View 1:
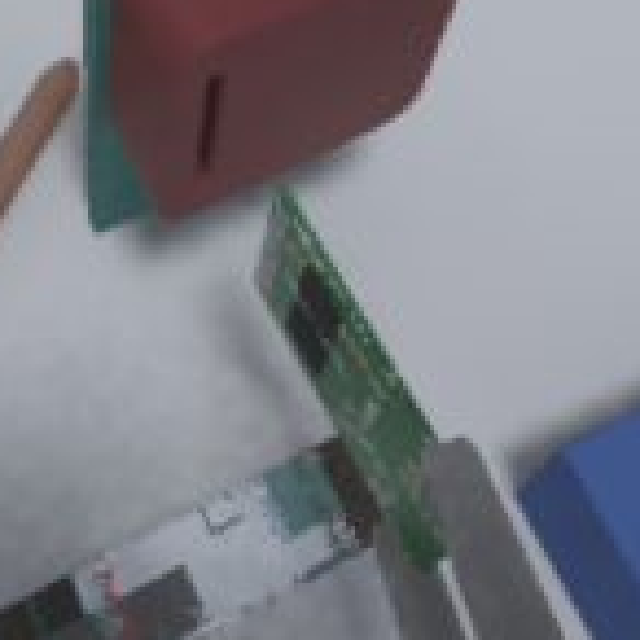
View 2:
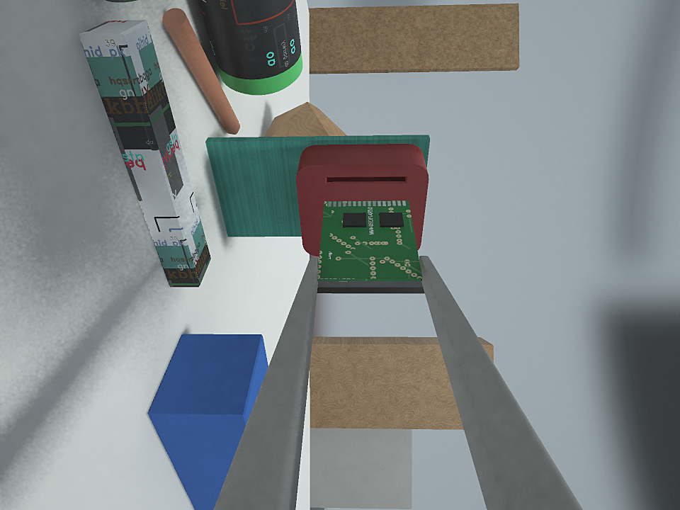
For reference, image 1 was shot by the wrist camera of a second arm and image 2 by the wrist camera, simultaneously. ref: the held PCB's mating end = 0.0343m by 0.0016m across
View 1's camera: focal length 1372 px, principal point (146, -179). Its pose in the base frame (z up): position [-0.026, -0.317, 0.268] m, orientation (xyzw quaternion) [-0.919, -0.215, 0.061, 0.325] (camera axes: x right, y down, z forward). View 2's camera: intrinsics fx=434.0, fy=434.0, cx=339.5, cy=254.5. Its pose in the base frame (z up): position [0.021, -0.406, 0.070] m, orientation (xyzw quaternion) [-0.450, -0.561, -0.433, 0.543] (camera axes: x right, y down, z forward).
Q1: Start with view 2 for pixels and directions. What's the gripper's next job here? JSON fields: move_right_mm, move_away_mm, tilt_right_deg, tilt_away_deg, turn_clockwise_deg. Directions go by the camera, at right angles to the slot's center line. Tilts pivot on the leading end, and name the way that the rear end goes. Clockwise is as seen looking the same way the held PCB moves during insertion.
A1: {"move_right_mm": 0.2, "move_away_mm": 0.0, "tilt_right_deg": 0, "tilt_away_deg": -1, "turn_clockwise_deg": 0}

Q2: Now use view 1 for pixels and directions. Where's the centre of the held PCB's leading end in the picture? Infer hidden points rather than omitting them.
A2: (267, 235)

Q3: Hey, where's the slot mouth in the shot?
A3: (209, 131)

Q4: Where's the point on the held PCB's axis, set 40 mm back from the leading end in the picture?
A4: (423, 503)

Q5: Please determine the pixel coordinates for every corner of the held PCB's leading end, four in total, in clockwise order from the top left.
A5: (274, 188), (285, 183), (261, 276), (252, 281)

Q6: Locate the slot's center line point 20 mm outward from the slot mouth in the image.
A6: (274, 246)

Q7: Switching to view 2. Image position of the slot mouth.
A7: (366, 180)

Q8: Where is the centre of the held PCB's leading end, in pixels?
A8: (366, 202)

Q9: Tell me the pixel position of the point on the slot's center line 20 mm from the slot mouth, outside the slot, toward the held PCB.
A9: (367, 204)

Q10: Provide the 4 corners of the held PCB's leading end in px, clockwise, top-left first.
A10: (324, 201), (408, 200), (408, 203), (324, 204)

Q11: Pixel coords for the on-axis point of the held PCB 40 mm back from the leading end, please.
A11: (369, 267)

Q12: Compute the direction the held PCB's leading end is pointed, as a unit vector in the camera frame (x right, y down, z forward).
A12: [0.02, -0.65, 0.76]

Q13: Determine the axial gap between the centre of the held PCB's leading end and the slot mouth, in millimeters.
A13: 18 mm

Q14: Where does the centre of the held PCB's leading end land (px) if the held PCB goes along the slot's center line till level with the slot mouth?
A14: (365, 180)

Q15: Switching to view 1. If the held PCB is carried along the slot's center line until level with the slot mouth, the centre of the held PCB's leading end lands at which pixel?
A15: (209, 132)
